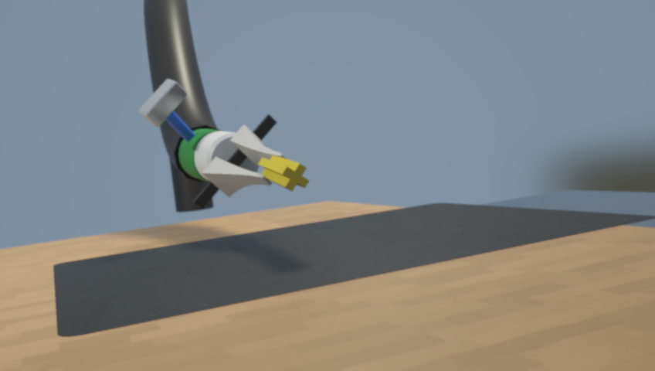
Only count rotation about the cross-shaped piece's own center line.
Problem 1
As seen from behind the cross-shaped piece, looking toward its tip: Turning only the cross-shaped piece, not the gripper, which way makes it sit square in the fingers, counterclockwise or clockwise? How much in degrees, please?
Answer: Counterclockwise, 10°

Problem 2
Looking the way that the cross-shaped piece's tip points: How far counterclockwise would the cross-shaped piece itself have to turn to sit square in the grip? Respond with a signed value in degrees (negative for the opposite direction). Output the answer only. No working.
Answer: +10

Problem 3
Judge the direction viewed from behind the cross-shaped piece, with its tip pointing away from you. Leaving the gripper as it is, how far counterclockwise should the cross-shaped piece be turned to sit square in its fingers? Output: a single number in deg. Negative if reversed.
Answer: +10

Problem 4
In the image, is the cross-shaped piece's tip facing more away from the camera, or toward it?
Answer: Toward

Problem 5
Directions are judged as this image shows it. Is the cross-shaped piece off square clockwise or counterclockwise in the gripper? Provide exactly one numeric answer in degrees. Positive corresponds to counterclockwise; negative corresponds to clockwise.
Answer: +10
